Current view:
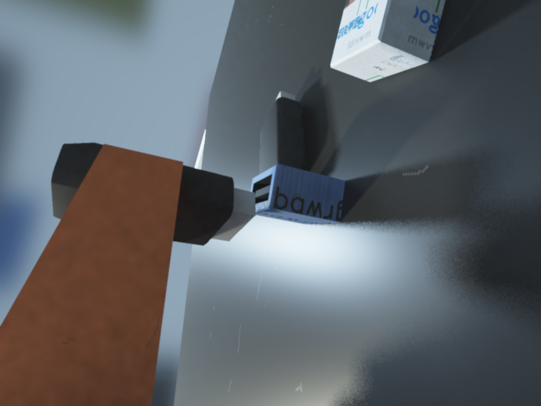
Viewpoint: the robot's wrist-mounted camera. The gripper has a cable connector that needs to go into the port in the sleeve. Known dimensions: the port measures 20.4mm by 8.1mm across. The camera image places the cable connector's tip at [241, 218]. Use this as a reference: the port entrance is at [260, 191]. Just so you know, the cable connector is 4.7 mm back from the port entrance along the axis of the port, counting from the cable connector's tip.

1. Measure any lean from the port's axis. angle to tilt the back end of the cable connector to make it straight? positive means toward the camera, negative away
-7.5°
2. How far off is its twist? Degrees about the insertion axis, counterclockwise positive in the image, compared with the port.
+24.0
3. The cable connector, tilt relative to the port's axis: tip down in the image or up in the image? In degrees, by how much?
down, 1.0 degrees
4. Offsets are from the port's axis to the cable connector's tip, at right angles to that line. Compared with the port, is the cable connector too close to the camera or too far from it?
Too close
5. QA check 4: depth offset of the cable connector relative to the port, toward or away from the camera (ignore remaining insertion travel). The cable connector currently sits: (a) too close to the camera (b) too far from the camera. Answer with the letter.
a
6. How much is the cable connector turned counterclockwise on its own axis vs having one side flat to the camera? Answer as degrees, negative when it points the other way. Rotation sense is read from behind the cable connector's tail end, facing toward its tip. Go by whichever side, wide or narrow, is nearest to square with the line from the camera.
29.1
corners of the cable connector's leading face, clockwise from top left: [255, 192], [256, 215], [229, 241], [230, 220]
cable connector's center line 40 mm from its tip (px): [99, 190]
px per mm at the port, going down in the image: 3.1
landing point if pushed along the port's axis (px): [256, 221]
